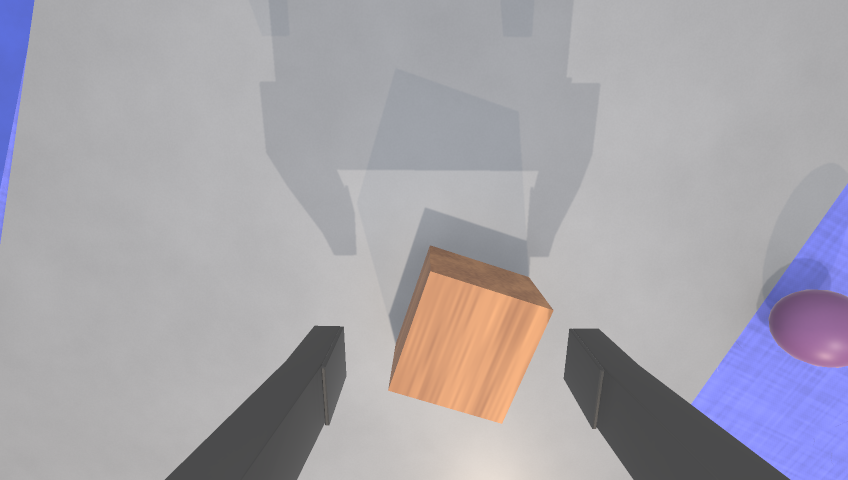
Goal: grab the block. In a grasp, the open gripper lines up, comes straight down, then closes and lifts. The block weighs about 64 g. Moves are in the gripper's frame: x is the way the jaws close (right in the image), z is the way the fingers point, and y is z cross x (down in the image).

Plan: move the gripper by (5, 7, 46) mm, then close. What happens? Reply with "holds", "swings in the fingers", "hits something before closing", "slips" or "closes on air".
holds
